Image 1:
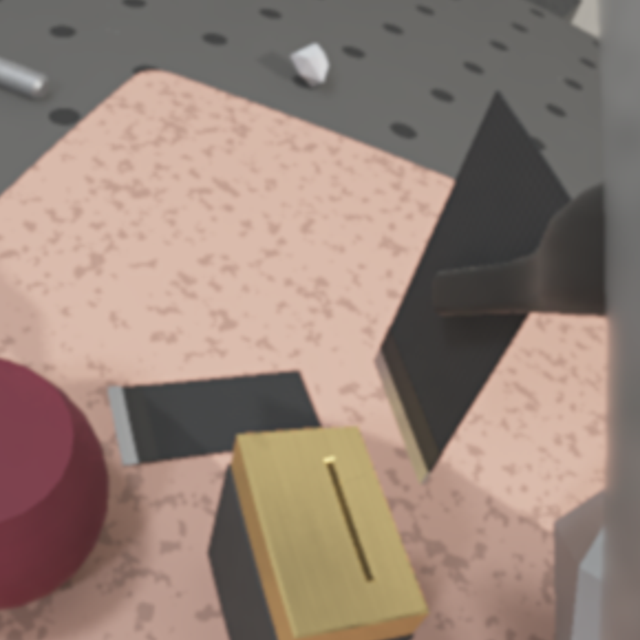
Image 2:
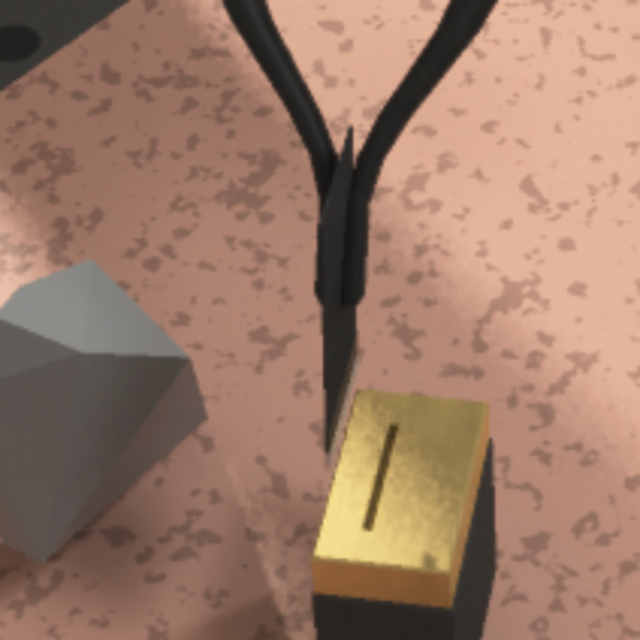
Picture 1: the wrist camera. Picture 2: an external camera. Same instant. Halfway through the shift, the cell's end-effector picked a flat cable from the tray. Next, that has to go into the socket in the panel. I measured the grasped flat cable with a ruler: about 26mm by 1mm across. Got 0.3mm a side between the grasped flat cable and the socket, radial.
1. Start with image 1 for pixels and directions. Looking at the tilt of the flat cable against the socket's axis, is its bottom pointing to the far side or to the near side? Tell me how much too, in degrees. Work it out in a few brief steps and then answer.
If it were straight, the flat cable would be seen about 42° from end-on
It's seen about 39° from end-on
Its top leans 42 - 39 = 3° to the near side, so its bottom points to the far side
=> Far side, 3°
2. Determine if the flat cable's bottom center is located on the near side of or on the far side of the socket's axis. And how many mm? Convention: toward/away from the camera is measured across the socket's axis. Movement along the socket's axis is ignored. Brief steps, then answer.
Image 1: bottom at (397, 419), socket at (349, 517)
Image 2: bottom at (341, 417), socket at (380, 475)
Let g be the gap along the axis, d the offset away from image 1's camera, and s the offset to the right in image 1
s ≈ -0.2 mm
In image 1 it looks 18.9 mm out along the axis: 0.56 g + 0.83 d = 18.9
In image 2 it looks 10.9 mm out along the axis: 0.66 g - 0.44 d + 0.61 s = 10.9
Solving: g = 22.0 mm, d = 7.9 mm
=> Far side, 7.9 mm
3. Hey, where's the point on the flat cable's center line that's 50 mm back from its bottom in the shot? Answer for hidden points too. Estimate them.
(511, 201)
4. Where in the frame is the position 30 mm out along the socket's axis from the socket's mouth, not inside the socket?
(397, 422)
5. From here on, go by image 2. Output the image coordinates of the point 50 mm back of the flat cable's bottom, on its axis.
(337, 211)
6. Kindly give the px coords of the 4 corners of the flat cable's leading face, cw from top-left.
(352, 368), (357, 369), (330, 468), (325, 468)
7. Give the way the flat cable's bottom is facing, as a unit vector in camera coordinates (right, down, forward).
[-0.05, 0.72, 0.69]
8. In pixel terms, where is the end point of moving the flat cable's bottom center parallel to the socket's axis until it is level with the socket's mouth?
(348, 496)
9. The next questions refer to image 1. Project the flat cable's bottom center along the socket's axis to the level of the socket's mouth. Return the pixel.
(363, 487)
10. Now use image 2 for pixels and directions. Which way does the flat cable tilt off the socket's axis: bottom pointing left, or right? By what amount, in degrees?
Left, 3°
